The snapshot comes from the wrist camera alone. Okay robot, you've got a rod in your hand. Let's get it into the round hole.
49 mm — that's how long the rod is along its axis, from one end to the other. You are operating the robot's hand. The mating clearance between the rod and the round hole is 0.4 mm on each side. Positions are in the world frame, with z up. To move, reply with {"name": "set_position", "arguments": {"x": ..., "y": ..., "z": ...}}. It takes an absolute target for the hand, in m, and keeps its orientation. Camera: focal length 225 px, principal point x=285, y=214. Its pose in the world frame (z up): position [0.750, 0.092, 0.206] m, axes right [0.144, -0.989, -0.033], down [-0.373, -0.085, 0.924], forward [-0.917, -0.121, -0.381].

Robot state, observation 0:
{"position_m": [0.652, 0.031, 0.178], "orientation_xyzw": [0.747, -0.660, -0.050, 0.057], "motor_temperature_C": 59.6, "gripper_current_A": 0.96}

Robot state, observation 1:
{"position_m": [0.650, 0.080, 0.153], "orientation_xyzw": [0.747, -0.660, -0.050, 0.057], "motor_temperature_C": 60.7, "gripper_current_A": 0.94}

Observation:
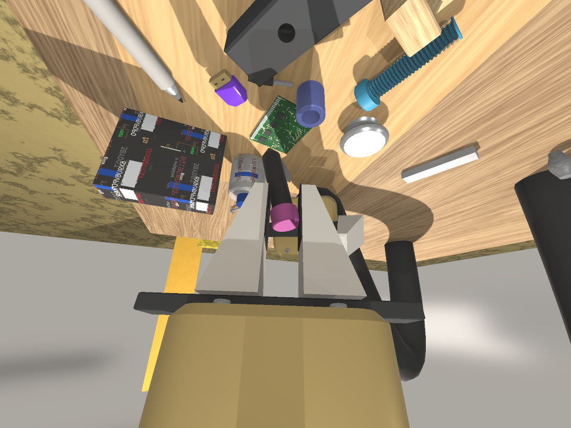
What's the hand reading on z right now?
0.153
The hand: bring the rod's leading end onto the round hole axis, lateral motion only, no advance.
{"name": "set_position", "arguments": {"x": 0.667, "y": 0.075, "z": 0.153}}
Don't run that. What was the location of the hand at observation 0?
[0.652, 0.031, 0.178]
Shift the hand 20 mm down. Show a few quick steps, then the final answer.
Now at [0.650, 0.080, 0.153]
Move by [0.000, 0.000, -0.020]
x: 0.650 + 0.000 = 0.650
y: 0.080 + 0.000 = 0.080
z: 0.153 - 0.020 = 0.133
=> {"name": "set_position", "arguments": {"x": 0.650, "y": 0.080, "z": 0.133}}
